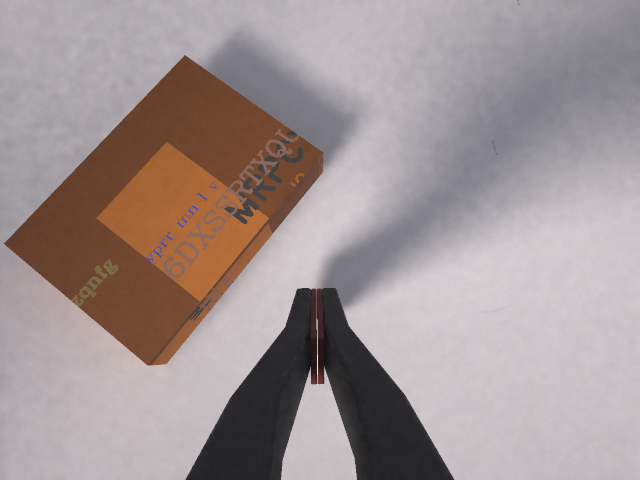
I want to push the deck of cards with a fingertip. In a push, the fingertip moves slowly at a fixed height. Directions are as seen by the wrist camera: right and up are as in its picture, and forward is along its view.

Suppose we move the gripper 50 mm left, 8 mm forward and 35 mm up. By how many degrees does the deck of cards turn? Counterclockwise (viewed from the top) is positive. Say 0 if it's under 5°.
0

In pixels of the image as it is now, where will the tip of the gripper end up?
(168, 199)

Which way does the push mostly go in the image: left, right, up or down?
left

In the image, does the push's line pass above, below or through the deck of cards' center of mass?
Through it
